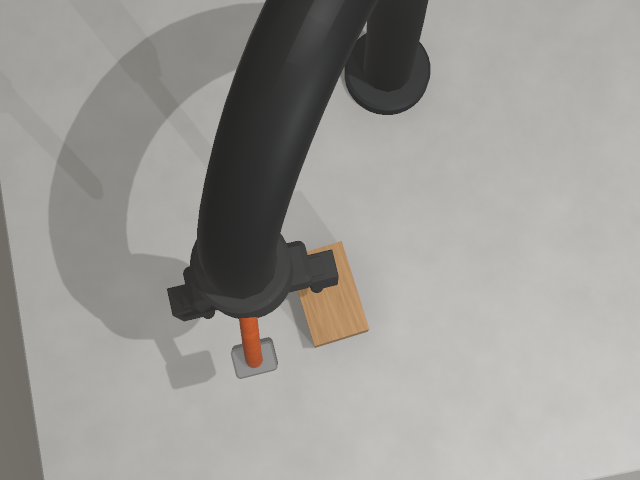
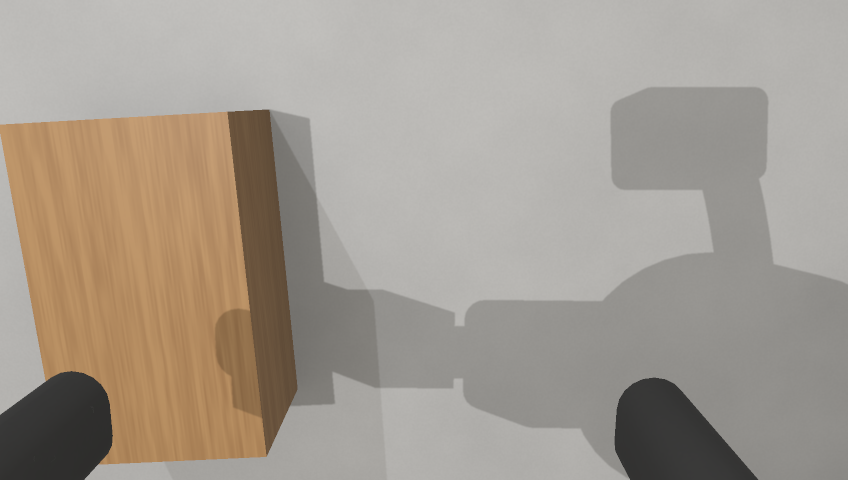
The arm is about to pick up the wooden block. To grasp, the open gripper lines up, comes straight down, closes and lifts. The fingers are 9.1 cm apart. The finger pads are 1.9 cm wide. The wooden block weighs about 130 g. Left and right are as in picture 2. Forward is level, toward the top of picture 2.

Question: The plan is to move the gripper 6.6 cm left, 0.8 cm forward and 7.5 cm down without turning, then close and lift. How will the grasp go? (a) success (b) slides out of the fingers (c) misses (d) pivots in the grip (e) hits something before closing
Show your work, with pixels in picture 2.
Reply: Open fingertips: [7, 270] and [319, 273]
Their height above the table: 1.9 cm
Way in: clear.
The fingers overlap it by 2.4 cm from their tips.
Width at the pads: 5.6 cm
Once gripped, the pads press on it head-on.
Weight: about 130 g
Center of mass: [171, 277], 0.1 cm horizontally from the middle of where it's gripped
The pads can hold that.
Answer: a
